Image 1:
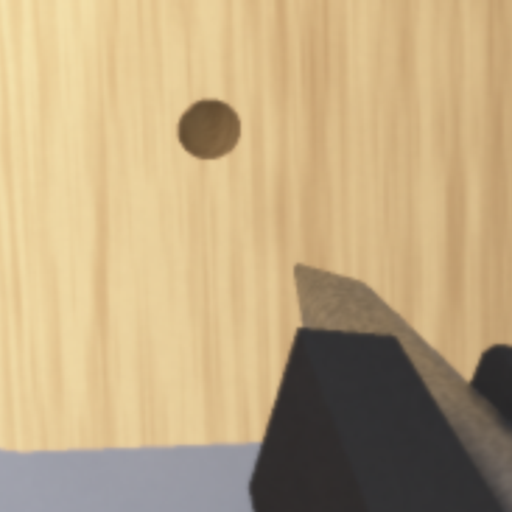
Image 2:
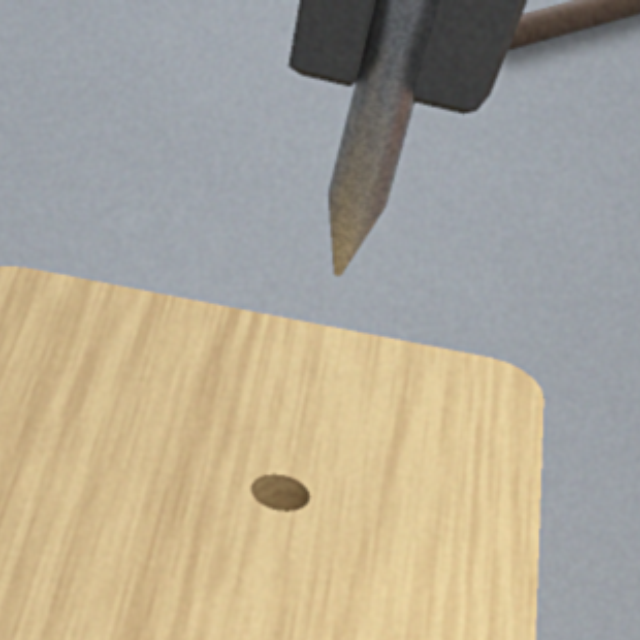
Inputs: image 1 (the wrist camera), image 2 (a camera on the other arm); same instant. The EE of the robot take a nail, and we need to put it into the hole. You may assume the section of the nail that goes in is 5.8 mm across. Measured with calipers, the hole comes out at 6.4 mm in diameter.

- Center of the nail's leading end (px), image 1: [298, 268]
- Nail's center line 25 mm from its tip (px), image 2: [397, 44]
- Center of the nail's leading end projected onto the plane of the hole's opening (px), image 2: [288, 471]
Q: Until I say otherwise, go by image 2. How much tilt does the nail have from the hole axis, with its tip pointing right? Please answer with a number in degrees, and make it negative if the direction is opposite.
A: -1
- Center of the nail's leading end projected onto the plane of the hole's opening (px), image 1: [206, 167]
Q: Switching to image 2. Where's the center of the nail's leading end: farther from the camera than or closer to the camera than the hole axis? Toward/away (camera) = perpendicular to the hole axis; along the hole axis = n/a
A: Farther
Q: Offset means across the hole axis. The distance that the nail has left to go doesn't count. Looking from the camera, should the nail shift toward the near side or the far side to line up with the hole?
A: Near side
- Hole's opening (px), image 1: [209, 129]
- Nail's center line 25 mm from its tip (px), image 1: [453, 435]
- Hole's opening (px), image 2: [280, 492]
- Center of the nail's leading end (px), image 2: [337, 273]
